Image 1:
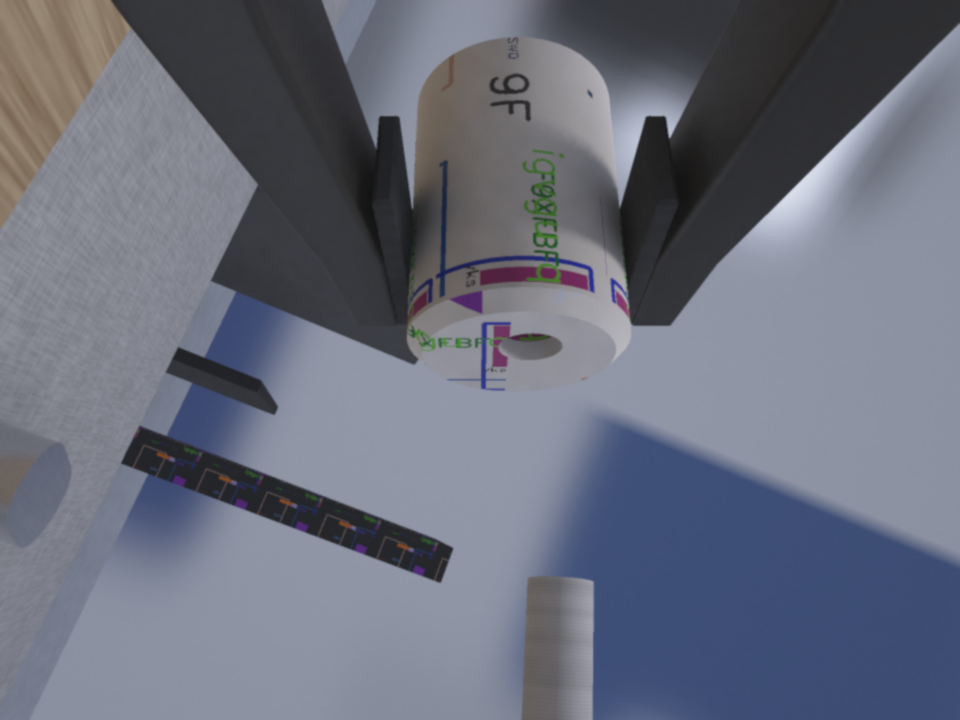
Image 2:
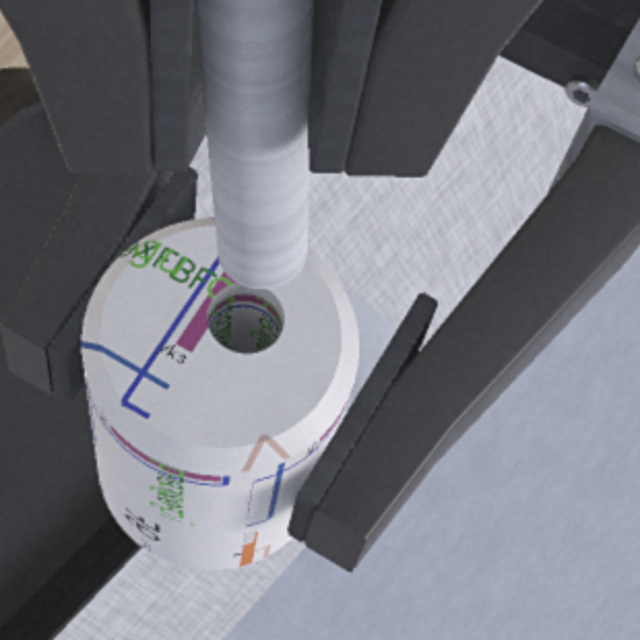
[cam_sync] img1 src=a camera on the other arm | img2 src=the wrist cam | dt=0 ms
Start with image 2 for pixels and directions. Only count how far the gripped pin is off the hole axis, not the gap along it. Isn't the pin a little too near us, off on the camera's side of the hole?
Yes
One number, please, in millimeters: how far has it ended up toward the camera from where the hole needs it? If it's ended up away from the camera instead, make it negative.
+5.6 mm
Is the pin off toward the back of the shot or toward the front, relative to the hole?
Toward the front
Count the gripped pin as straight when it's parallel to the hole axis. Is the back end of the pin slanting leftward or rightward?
It slants leftward.
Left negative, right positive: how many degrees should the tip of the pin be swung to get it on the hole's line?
-4°
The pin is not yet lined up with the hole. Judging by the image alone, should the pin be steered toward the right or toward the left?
Toward the left
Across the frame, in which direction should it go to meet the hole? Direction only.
left
